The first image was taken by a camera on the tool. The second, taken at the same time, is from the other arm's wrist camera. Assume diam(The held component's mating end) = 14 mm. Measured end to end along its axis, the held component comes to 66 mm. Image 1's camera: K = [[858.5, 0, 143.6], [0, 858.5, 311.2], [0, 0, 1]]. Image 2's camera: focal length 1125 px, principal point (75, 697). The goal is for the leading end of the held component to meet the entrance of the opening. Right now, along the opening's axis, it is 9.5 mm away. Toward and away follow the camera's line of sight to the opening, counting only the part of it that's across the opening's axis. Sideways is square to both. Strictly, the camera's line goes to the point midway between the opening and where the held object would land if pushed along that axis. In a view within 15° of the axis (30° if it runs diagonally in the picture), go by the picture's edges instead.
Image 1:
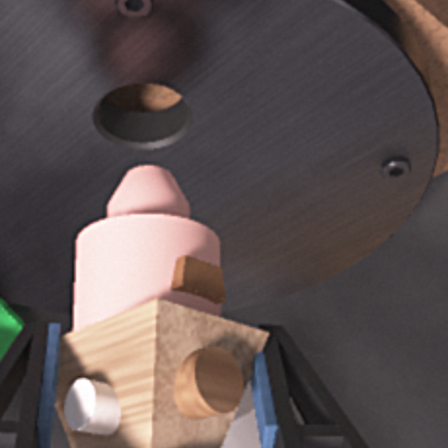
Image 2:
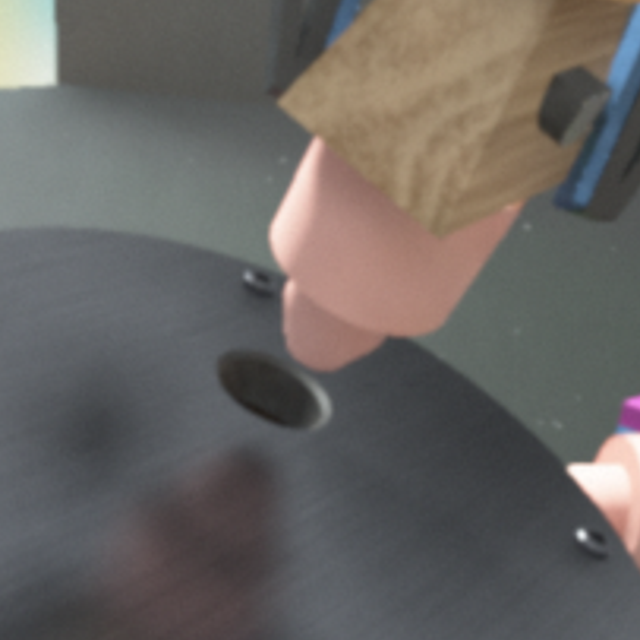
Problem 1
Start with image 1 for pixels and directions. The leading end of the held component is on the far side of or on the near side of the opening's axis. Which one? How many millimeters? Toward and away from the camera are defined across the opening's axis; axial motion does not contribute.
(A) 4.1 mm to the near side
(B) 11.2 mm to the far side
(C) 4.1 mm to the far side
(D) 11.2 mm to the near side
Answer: C
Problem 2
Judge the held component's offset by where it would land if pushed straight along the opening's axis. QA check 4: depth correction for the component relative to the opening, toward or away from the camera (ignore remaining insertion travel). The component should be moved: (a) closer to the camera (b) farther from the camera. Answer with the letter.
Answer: a
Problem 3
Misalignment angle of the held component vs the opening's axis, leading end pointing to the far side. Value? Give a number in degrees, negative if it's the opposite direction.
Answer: -7
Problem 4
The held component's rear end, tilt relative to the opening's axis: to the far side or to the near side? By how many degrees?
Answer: 7° to the far side
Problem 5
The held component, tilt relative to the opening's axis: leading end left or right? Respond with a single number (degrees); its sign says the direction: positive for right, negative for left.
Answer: 1
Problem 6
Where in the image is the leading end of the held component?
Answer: (149, 177)
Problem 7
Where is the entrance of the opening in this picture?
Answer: (142, 118)
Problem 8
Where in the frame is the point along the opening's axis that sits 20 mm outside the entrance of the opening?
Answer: (142, 214)
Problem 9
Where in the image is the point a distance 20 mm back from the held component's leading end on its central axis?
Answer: (147, 284)
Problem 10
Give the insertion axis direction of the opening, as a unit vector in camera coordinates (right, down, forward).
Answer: [0.00, -0.89, 0.45]
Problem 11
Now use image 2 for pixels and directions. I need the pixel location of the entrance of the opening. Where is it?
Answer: (273, 388)
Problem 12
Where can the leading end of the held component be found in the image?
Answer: (314, 349)
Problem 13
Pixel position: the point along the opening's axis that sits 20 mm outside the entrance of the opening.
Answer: (341, 258)
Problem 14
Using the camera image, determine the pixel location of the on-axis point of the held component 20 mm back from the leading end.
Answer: (391, 216)
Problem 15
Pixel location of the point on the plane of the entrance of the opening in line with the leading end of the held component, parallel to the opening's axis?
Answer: (282, 408)
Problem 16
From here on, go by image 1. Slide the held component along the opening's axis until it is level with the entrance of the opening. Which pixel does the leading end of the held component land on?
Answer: (149, 133)
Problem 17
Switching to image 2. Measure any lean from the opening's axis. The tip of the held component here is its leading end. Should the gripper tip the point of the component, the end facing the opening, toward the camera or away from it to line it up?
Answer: Toward the camera
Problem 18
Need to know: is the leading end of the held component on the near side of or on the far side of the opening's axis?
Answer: Near side
